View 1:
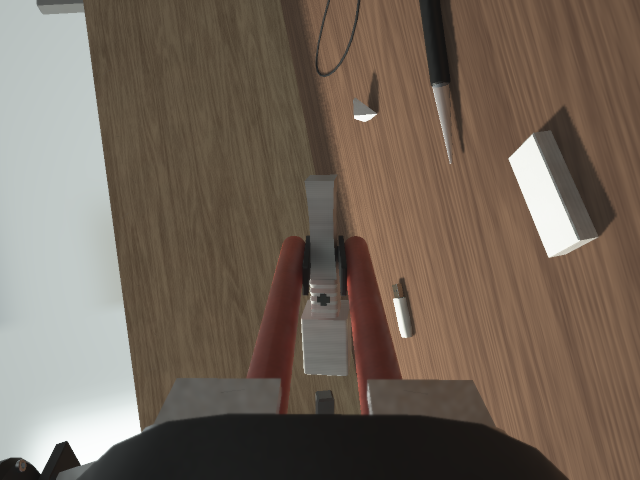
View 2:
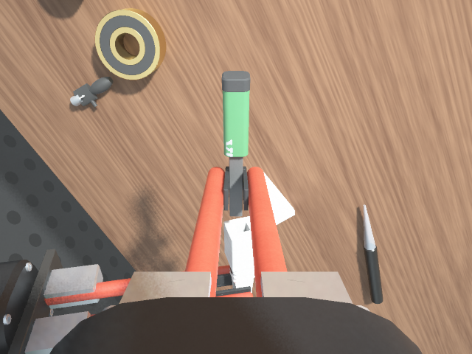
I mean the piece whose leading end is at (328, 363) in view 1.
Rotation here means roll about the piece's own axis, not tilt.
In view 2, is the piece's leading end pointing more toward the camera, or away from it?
toward
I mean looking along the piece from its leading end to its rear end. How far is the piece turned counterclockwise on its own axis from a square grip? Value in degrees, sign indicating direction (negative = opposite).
+7
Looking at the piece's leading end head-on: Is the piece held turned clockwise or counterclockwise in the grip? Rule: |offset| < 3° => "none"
counterclockwise
